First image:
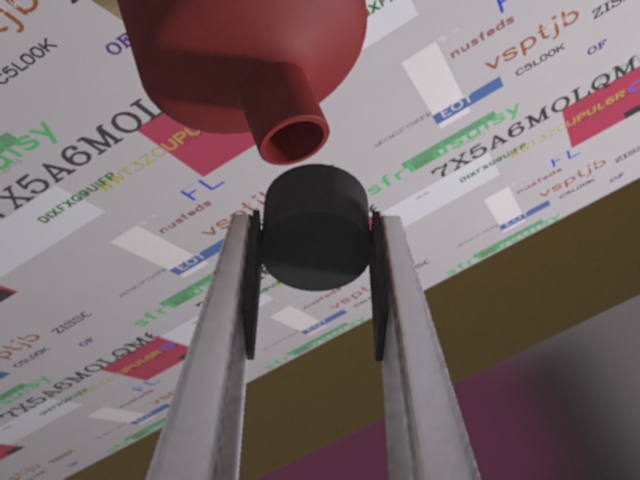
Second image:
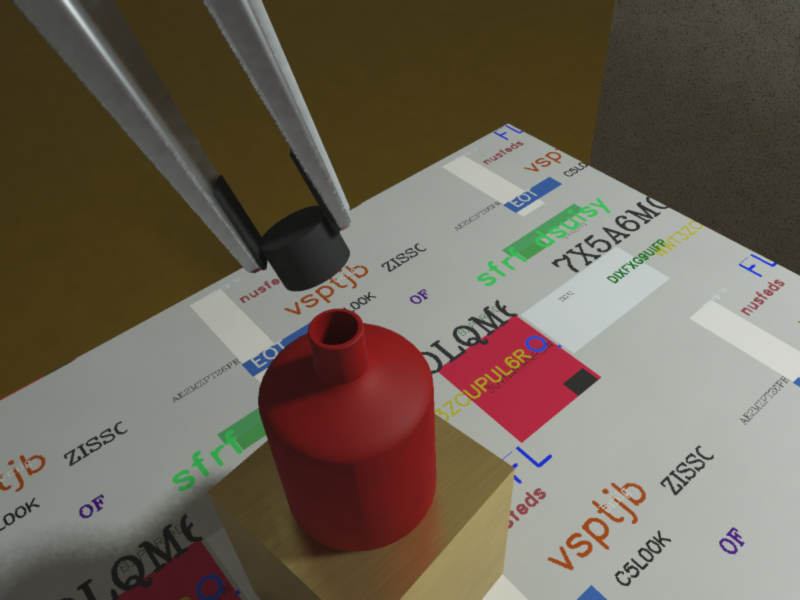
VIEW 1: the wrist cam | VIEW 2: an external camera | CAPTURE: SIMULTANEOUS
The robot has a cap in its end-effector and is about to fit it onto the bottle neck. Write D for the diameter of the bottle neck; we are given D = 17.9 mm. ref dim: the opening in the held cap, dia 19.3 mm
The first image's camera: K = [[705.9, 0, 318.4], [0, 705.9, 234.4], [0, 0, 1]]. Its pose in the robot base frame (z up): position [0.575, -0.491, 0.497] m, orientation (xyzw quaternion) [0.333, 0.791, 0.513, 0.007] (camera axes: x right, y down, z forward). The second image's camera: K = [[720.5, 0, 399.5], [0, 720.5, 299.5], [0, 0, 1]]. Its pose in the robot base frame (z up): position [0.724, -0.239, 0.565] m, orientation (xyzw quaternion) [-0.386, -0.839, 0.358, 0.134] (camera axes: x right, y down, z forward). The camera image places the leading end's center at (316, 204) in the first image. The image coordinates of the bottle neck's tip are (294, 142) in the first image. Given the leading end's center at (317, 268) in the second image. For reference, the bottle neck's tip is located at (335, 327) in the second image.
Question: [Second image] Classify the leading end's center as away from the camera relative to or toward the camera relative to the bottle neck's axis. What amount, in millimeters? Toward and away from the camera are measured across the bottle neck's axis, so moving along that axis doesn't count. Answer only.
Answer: 5 mm away
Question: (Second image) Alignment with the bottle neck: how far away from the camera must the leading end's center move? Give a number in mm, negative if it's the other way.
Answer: -5
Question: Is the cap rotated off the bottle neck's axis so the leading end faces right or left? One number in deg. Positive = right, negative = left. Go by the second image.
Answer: 19
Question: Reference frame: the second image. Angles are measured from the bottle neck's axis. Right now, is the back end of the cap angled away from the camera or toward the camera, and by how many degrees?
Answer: Away from the camera, 17 degrees
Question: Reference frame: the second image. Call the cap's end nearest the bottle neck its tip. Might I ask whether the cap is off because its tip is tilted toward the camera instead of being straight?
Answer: Yes
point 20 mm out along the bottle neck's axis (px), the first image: (323, 209)
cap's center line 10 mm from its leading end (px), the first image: (315, 235)
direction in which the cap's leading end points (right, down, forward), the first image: [0.00, -0.68, 0.73]
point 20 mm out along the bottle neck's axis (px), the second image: (327, 282)
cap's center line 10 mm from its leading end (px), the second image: (301, 242)
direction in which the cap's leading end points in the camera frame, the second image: [0.43, 0.77, 0.48]
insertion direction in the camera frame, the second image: [0.05, 0.70, 0.71]
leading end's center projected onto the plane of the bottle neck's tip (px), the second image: (326, 317)
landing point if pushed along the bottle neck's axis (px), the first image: (285, 130)
